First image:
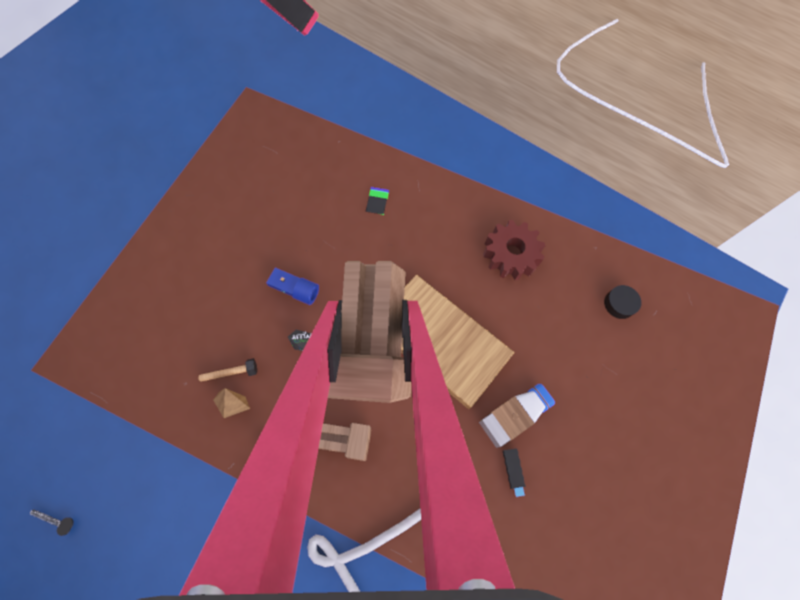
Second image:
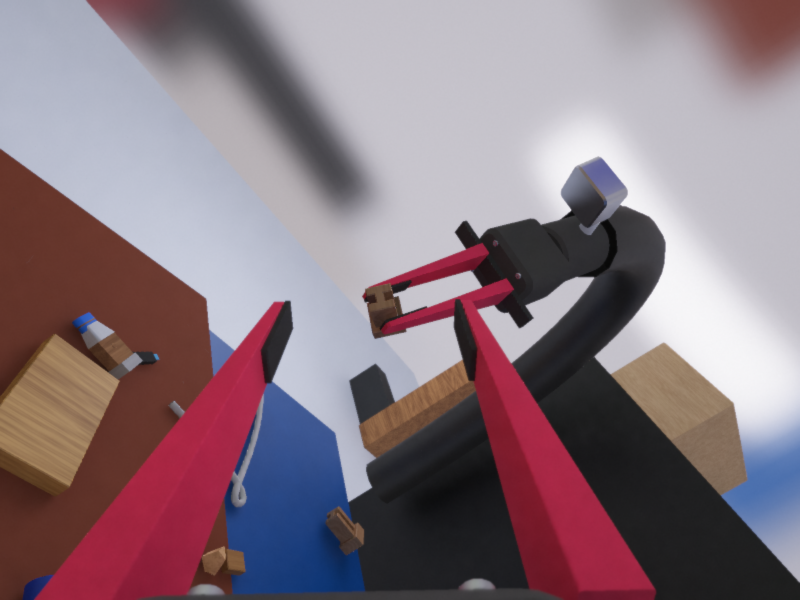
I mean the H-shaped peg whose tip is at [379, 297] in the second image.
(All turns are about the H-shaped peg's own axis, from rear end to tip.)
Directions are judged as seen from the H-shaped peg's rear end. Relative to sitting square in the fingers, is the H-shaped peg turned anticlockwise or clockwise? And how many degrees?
18 deg anticlockwise
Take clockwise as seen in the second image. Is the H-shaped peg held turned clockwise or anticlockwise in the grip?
Clockwise
